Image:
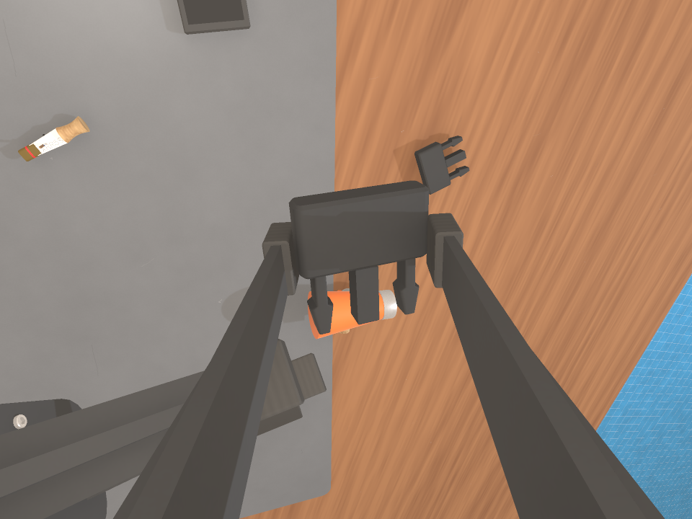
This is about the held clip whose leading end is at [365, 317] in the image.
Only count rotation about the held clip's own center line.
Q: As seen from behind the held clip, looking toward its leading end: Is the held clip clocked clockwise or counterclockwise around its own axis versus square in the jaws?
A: Counterclockwise
